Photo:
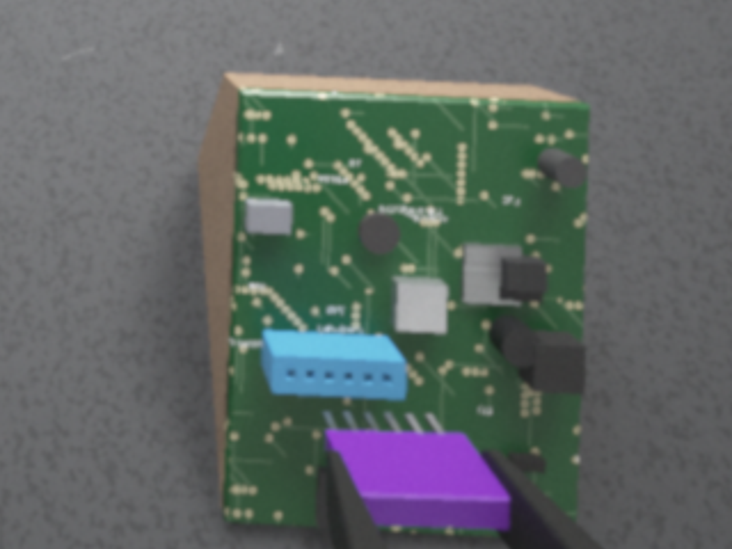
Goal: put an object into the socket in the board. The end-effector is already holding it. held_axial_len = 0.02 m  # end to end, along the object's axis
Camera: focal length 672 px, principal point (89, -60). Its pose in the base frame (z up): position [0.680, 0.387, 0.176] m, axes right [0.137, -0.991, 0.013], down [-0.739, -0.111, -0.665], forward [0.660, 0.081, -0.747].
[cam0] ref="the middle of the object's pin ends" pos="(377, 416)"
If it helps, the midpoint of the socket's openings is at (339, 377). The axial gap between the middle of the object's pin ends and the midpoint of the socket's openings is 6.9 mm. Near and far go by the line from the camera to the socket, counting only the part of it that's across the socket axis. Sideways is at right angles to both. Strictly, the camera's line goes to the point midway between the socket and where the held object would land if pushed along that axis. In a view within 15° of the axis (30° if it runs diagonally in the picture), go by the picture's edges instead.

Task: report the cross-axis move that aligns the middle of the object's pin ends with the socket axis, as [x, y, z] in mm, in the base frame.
[1.2, 4.4, 1.4]

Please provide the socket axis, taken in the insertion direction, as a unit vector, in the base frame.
[0.65, 0.06, -0.75]

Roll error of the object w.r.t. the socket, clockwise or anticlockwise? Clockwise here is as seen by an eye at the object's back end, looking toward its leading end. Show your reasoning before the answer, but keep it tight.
Across its leading end, its midline runs from (323, 414) to (431, 417)
Matched to the socket, that would run from (323, 412) to (431, 419)
So it's rolled about 2° anticlockwise
Answer: anticlockwise

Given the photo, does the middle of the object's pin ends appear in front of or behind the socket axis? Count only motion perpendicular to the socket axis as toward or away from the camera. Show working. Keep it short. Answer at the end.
Leading end at (377, 416), socket at (339, 377)
Gap along the axis ≈ 6.9 mm
Pushed straight in, it lands at (361, 390)
Its miss has a component of 22.4 px away from the viewer
Scale that way ≈ 5.52 px/mm
Offset = 22.4 / 5.52 = 4.1 mm
Answer: behind
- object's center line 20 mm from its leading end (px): (431, 511)
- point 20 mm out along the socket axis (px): (384, 460)
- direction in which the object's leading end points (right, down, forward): [0.04, 0.02, 1.00]
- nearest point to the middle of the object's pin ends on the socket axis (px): (353, 402)
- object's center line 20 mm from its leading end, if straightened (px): (434, 513)
